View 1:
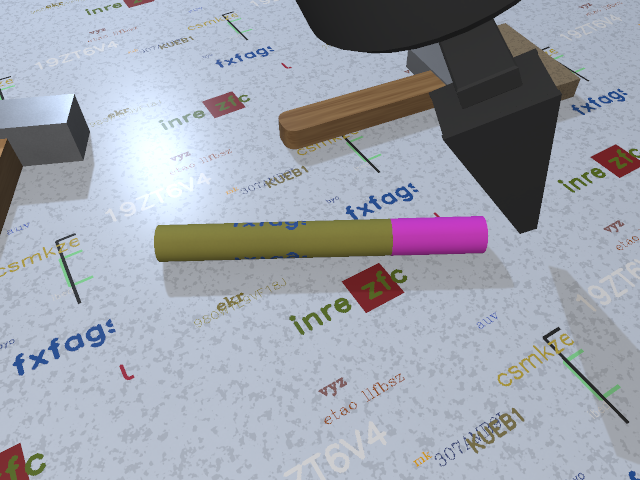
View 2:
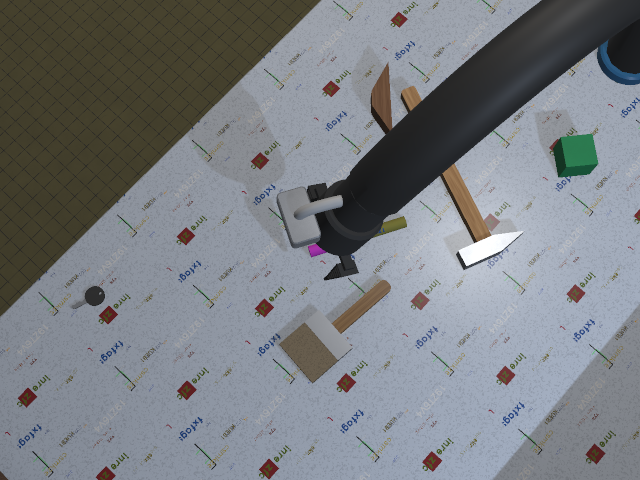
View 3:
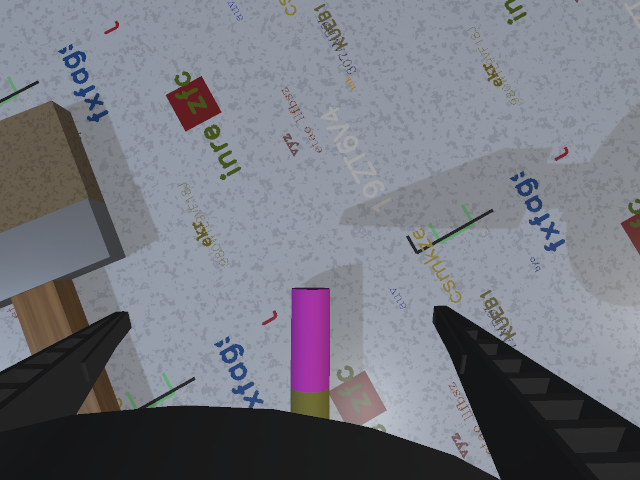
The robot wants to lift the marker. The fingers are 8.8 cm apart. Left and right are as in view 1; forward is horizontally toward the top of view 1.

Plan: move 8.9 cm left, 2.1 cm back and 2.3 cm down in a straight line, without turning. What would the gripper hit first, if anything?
Nothing
